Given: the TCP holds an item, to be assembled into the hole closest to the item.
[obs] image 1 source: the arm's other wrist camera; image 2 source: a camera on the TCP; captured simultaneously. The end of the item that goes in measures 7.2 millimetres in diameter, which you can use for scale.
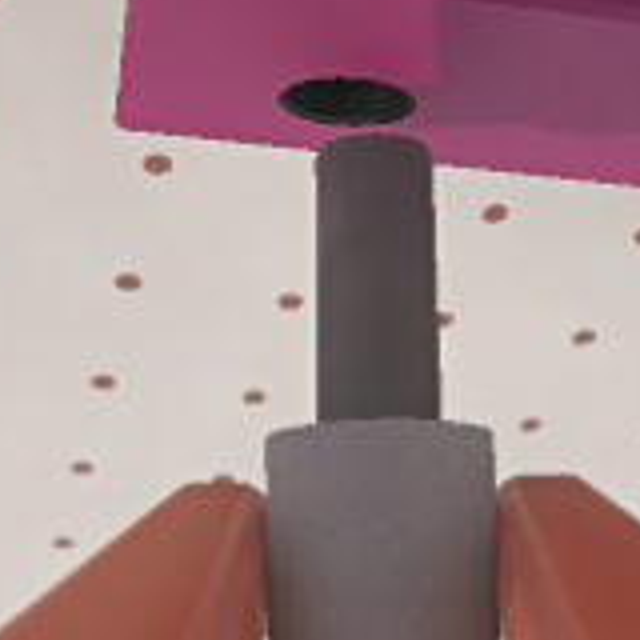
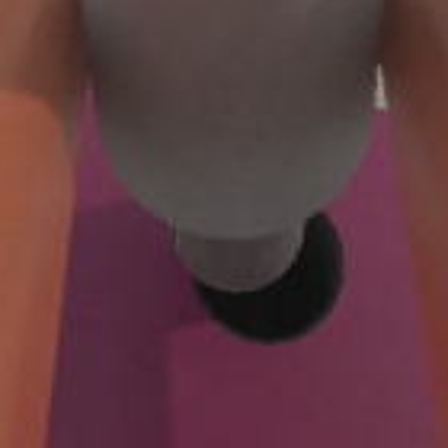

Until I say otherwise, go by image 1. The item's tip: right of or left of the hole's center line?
right

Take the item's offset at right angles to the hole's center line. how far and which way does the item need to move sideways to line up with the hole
2 mm left

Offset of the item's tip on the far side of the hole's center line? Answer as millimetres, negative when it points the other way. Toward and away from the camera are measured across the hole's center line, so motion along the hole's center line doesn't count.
1

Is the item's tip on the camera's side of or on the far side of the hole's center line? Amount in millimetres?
1 mm to the far side

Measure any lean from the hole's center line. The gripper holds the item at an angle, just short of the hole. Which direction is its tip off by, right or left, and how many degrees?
Left, 3 degrees

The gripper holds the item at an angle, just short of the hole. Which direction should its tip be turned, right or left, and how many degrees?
Right, 3 degrees

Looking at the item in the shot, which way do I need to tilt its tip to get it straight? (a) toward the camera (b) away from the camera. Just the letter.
a

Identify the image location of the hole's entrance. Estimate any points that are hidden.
(347, 103)

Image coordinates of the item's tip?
(374, 153)

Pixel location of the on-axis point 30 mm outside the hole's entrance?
(325, 621)

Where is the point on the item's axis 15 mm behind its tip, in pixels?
(378, 398)

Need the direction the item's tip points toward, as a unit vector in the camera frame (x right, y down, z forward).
[-0.03, -0.94, 0.34]

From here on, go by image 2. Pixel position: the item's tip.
(237, 223)

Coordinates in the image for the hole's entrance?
(267, 261)

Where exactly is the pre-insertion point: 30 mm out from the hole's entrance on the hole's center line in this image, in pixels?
(308, 3)

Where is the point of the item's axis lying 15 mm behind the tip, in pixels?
(235, 111)

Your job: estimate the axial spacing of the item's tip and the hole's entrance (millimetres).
3

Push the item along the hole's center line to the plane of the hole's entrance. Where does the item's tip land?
(235, 242)

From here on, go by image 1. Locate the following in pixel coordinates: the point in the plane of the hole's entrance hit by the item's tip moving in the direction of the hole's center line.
(375, 110)

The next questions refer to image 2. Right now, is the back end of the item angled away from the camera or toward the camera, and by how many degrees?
Toward the camera, 2 degrees
